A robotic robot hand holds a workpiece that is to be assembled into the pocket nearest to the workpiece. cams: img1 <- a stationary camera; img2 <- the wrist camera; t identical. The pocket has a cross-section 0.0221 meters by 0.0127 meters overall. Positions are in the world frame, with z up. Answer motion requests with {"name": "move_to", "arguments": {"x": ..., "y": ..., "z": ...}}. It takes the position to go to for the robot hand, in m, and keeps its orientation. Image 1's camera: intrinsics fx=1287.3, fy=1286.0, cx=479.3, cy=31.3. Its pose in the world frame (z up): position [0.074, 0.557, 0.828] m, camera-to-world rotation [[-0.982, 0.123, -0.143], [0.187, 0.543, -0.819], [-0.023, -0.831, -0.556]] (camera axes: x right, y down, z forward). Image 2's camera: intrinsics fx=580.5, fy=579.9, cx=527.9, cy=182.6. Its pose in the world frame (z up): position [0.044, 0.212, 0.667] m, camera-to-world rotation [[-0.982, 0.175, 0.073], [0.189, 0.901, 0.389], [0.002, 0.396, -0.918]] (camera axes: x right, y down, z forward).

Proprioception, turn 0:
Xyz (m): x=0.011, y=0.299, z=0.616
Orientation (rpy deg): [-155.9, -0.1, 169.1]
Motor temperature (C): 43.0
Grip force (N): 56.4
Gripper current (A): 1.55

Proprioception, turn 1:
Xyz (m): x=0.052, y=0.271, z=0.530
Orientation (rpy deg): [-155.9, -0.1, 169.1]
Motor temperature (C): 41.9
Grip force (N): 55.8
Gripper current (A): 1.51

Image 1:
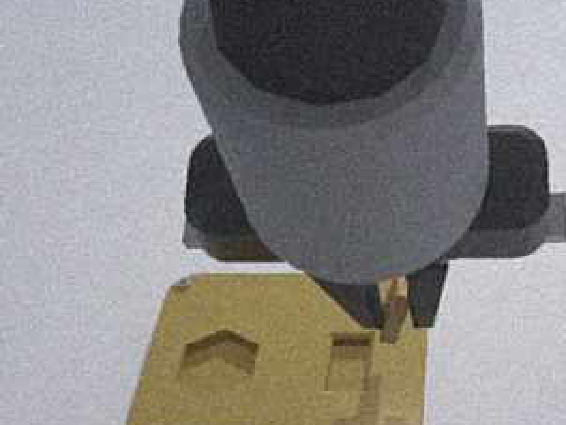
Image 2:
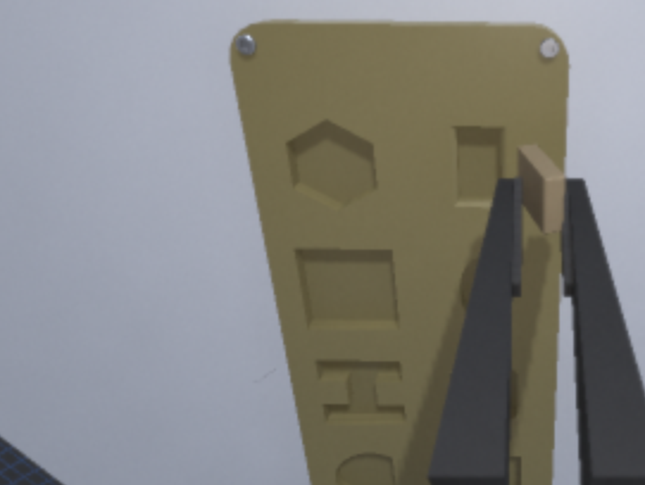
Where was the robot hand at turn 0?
x=0.011, y=0.299, z=0.616

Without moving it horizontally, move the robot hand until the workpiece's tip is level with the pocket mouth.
{"name": "move_to", "arguments": {"x": 0.052, "y": 0.271, "z": 0.519}}

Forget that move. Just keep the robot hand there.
{"name": "move_to", "arguments": {"x": 0.052, "y": 0.271, "z": 0.530}}
